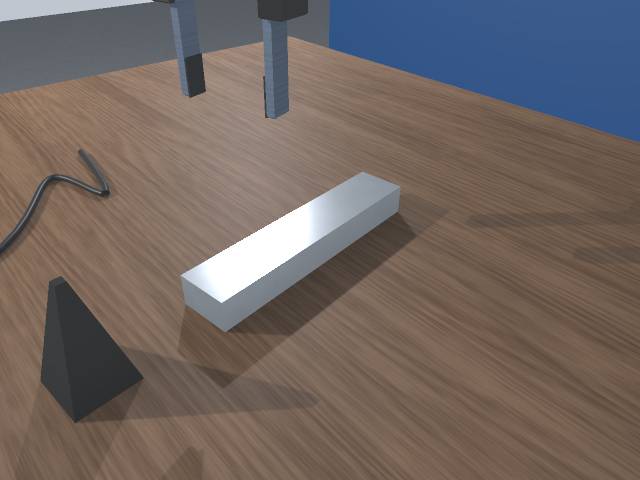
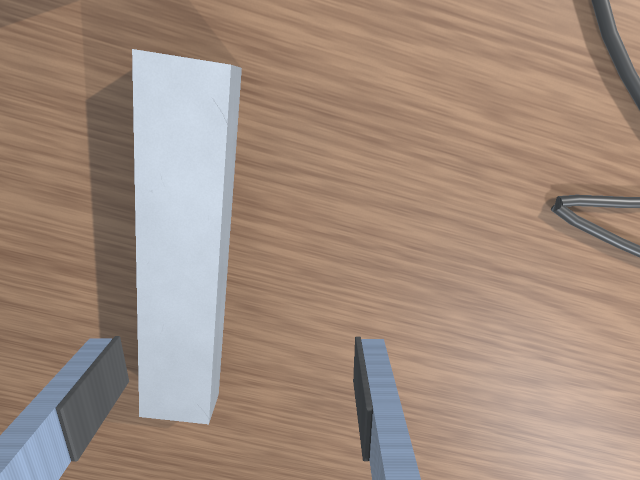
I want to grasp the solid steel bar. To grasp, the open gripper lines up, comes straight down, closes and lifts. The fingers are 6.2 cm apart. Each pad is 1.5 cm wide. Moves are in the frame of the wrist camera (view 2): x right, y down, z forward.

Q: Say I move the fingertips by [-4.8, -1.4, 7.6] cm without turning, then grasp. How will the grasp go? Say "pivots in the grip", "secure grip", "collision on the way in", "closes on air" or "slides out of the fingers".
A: closes on air

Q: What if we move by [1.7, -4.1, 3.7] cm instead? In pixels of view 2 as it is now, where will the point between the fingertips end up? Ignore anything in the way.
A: [306, 215]

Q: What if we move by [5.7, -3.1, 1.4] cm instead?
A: [433, 244]
